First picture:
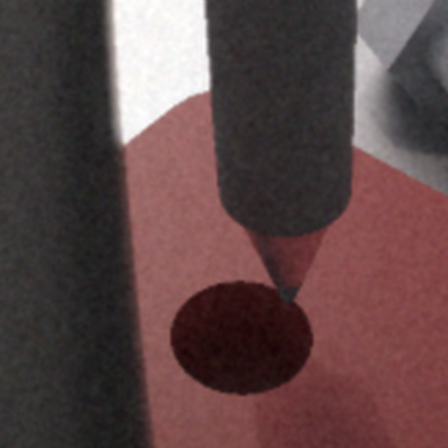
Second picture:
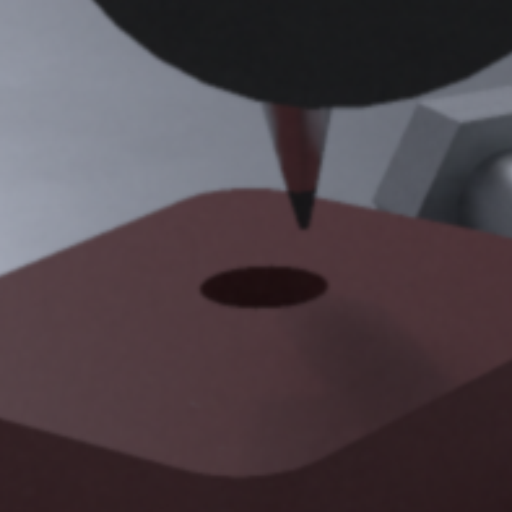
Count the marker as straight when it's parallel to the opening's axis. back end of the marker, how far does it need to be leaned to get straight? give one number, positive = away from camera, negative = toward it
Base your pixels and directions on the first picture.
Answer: -4.0°

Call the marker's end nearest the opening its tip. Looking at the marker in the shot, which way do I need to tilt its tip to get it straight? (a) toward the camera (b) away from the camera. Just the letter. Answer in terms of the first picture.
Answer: b

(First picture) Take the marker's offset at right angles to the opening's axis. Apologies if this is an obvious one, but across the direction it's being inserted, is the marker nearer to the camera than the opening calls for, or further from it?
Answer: further

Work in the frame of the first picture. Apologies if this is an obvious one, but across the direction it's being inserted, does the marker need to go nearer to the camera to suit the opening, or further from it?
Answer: nearer

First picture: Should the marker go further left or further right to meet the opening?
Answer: left

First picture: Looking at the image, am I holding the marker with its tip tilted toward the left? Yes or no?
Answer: No
